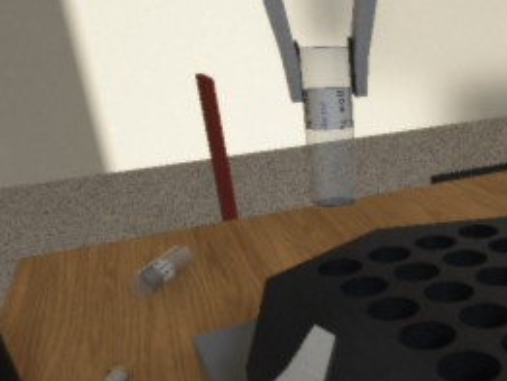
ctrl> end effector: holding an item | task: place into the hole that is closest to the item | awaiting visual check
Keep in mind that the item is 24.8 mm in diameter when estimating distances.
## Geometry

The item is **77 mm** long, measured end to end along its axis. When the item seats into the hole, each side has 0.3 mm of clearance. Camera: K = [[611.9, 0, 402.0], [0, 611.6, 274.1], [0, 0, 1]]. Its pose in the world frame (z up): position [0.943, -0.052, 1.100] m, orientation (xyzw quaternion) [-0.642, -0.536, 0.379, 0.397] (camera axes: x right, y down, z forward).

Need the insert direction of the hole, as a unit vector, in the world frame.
[0.00, 0.00, -1.00]
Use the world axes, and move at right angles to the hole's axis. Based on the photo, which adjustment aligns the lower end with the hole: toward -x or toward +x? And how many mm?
Hard to tell from this view: probably between 10.0 mm -x and 3.0 mm +x. I'd look again from closer, or from another side.
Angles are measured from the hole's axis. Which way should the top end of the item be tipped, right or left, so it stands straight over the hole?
It should be tipped left.
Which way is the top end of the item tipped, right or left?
It's tipped right.
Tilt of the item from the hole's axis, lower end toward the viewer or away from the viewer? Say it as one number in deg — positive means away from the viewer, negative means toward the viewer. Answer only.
-4
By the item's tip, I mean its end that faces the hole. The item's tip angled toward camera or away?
toward
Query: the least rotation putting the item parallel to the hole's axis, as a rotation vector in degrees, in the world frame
[2, 4, 0]
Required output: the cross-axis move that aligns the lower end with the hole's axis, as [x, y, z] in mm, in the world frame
[0.2, -0.9, 0.0]
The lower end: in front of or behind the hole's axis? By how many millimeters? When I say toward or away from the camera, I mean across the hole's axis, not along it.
Hard to tell from this view: somewhere between 7.0 mm in front and 5.0 mm behind. A closer look or another angle would help.
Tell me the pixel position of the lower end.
[334, 201]
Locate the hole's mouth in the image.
[339, 267]
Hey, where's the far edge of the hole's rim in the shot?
[338, 258]
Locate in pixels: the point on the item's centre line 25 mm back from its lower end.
[331, 154]
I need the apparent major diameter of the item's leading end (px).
42 px
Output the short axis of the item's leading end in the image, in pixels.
9 px
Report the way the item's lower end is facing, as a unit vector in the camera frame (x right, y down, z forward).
[0.03, 0.94, 0.33]
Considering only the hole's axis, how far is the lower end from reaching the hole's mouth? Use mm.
37.4 mm
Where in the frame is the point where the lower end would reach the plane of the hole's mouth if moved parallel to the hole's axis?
[341, 266]
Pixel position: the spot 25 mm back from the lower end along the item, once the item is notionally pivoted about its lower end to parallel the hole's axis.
[329, 154]
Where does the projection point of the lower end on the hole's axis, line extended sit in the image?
[332, 202]
